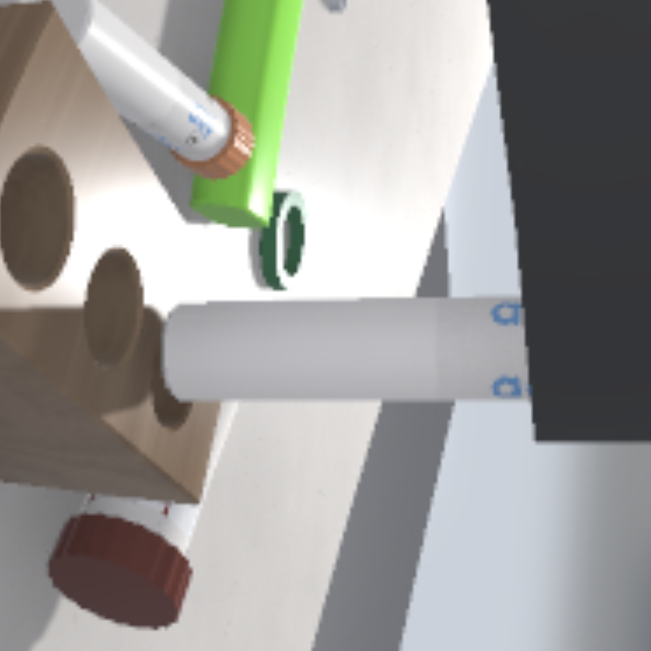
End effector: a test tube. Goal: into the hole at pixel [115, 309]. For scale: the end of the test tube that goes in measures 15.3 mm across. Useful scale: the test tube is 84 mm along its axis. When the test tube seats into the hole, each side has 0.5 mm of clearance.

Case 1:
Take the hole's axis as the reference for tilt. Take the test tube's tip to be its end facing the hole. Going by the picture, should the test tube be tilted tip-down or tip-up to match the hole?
tip-up
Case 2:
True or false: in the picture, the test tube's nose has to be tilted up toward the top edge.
True
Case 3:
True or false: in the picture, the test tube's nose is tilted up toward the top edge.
False
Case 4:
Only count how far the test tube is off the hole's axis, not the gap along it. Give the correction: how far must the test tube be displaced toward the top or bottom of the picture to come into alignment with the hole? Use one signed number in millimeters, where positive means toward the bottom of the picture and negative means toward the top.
-5.8 mm
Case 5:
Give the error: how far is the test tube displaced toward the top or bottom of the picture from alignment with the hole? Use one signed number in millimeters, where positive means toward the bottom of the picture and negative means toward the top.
+5.8 mm
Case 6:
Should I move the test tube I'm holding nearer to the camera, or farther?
I should move it nearer.
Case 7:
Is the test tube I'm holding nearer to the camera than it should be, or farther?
It's farther than it should be.
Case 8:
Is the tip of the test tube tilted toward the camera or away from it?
toward
